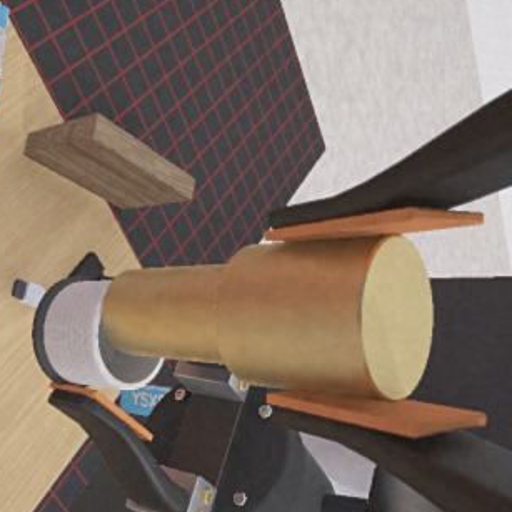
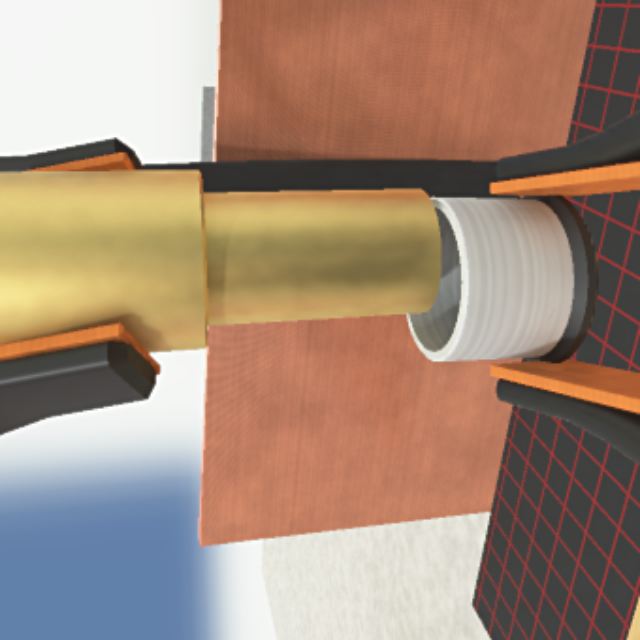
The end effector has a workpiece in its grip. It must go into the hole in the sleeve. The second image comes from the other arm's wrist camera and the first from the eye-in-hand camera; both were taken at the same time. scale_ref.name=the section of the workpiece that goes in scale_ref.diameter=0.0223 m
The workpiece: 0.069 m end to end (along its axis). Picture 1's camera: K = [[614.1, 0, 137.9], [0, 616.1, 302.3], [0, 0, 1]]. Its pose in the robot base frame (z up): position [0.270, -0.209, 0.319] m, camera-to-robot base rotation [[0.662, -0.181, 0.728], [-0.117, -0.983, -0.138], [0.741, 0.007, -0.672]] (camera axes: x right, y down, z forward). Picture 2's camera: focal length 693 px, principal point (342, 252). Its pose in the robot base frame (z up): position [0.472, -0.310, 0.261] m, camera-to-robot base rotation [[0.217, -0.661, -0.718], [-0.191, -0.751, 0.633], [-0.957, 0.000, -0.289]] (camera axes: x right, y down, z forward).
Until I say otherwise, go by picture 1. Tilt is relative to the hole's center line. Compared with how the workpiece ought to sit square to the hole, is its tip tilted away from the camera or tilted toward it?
Away from the camera

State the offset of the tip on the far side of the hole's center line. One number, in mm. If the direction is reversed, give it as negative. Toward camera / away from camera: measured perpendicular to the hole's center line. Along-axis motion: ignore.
-0.5
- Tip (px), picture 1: (135, 311)
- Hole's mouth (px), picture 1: (133, 334)
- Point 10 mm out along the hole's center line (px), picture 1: (162, 335)
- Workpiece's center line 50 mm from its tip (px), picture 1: (305, 315)
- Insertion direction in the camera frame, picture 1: [-0.73, 0.01, 0.69]
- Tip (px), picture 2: (419, 250)
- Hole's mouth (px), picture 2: (430, 279)
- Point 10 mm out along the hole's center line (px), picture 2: (376, 279)
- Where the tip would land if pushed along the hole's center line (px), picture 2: (423, 250)
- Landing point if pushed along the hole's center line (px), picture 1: (132, 311)

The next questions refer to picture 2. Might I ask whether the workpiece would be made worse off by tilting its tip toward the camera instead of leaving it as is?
Yes

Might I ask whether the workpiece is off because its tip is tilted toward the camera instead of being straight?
Yes
